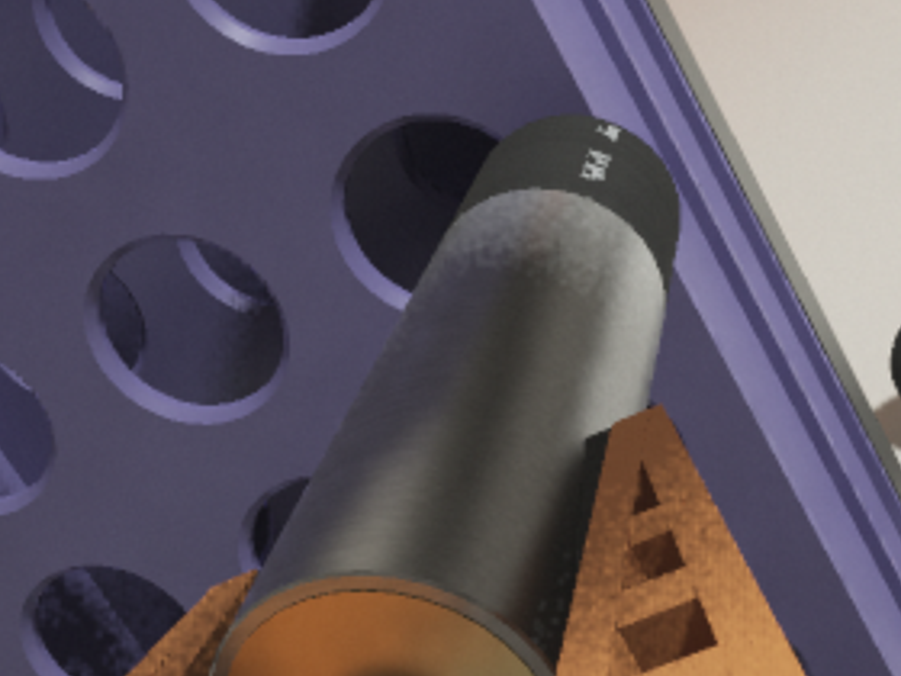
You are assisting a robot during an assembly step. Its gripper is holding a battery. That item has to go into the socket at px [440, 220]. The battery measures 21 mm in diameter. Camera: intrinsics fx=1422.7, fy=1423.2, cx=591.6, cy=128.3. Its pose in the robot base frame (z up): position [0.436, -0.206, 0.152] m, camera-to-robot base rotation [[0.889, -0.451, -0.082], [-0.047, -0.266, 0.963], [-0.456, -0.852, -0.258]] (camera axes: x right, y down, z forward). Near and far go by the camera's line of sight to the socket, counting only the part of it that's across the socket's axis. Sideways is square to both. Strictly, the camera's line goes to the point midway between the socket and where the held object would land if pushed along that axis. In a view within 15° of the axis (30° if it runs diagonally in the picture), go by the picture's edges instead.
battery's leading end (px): [577, 211]
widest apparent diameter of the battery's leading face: 209 px
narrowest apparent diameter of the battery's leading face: 188 px
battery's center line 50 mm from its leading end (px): [469, 512]
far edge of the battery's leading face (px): [538, 295]
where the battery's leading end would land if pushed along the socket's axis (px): [583, 193]
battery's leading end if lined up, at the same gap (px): [430, 238]
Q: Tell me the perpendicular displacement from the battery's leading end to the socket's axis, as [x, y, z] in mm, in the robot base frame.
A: [-15.0, 2.9, 3.6]
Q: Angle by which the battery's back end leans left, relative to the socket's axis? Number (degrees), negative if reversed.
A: 0
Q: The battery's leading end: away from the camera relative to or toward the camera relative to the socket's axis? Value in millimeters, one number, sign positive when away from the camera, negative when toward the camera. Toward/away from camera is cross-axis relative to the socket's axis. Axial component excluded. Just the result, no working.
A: -9.5
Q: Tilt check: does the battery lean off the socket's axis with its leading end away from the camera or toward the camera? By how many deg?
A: toward, 1°
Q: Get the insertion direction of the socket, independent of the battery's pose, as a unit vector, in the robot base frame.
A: [0.19, 0.98, 0.00]
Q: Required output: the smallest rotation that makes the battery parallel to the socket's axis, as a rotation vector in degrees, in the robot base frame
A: [0, 0, 1]
